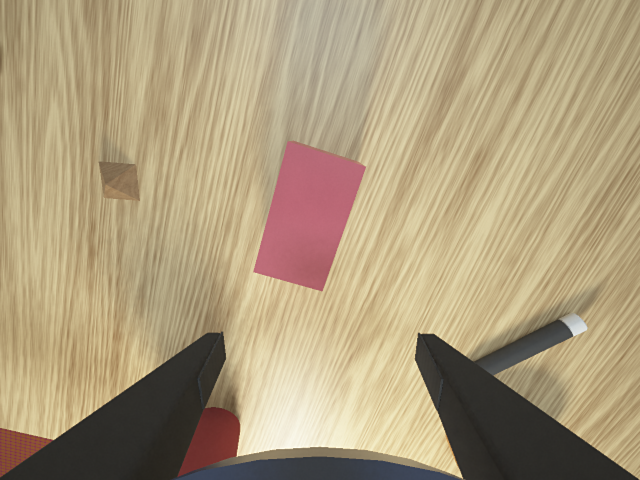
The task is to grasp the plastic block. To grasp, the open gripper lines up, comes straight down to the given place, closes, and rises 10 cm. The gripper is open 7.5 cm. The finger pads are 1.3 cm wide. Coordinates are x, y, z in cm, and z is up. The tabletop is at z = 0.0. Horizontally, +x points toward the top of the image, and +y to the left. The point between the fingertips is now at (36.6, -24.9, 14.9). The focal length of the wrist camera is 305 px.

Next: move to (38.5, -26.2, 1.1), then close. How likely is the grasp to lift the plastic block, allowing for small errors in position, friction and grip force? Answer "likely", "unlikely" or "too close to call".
unlikely

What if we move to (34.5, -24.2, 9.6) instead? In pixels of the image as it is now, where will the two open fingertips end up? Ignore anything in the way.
(244, 315) and (373, 315)

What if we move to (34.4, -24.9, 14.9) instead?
(230, 390) and (410, 391)

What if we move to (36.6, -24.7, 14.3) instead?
(224, 334) and (405, 335)

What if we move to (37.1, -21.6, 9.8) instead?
(192, 276) and (329, 276)
